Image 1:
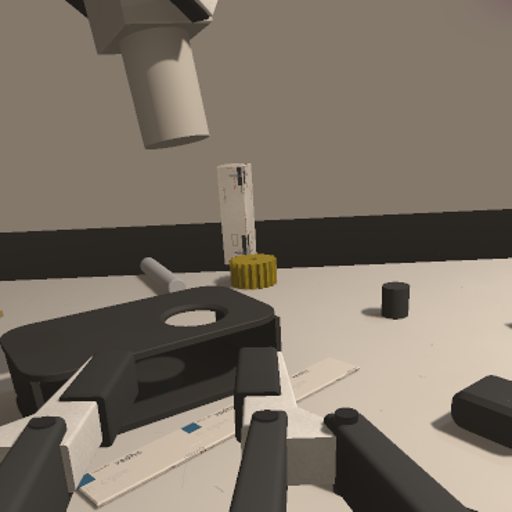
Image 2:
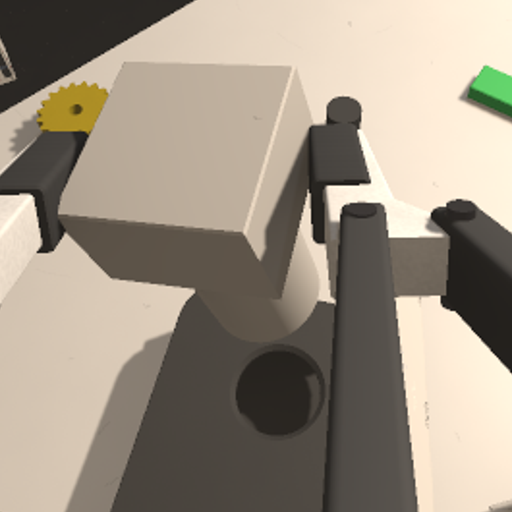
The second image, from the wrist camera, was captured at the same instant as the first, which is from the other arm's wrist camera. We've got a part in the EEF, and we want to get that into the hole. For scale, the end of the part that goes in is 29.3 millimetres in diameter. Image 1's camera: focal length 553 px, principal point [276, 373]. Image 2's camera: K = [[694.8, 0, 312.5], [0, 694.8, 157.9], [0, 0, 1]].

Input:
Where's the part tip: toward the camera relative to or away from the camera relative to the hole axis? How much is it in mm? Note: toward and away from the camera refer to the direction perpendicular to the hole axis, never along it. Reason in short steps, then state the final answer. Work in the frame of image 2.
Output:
Image 2: leading end at [265, 289], hole at [277, 390]
Image 1: leading end at [177, 142], hole at [194, 314]
Let g be the gap along the axis, d the offset away from image 2's camera, and s the offset to the right in image 2
s ≈ 0.1 mm
In image 2 it looks 25.7 mm out along the axis: 0.3 g + 0.95 d = 25.7
In image 1 it looks 76.3 mm out along the axis: 0.95 g + 0.23 d - 0.22 s = 76.3
Solving: g = 79.9 mm, d = 1.8 mm
Answer: 1.8 mm away
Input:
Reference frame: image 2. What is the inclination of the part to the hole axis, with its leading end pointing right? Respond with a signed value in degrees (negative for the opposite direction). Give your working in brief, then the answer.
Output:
Leading end at [265, 289]
50 mm back along its center line: [206, 188]
If it were straight, that would be at [252, 184]
The difference has a component of 46.3 px left
At about 4.85 px/mm, that's 46.3 / 4.85 = 9.5 mm
Its top leans asin(9.5 / 50) = 11° that way, so its leading end points right
Answer: 11
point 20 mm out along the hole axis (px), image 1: [189, 275]
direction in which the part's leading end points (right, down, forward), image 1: [0.19, 0.93, 0.30]
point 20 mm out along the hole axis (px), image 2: [275, 371]
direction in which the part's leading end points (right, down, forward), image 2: [0.19, 0.57, 0.80]
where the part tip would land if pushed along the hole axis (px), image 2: [277, 386]
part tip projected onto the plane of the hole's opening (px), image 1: [196, 313]
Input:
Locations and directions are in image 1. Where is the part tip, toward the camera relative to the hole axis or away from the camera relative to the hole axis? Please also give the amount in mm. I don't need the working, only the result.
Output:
1.0 mm away
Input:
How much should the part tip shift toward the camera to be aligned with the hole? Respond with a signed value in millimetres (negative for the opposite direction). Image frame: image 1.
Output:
1.0
